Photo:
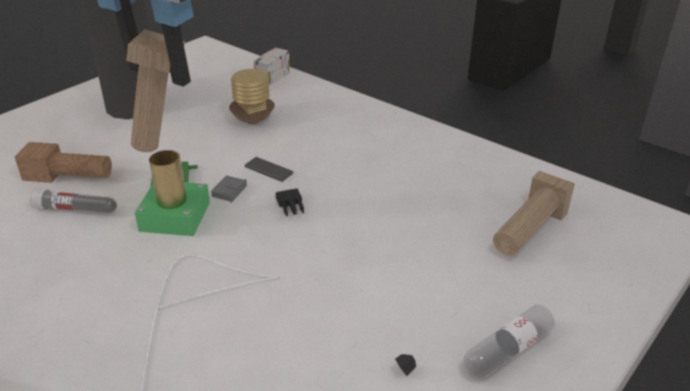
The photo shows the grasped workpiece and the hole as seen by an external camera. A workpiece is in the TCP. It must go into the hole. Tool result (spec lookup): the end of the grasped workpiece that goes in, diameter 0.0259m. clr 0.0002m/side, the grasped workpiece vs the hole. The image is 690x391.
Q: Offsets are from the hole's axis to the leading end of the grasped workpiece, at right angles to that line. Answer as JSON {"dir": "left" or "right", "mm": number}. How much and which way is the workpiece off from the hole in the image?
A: {"dir": "left", "mm": 16.4}
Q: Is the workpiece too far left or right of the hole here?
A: left
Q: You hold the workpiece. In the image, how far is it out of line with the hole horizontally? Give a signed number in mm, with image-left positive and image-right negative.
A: +16.4 mm
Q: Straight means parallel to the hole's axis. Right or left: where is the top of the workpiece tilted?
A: right
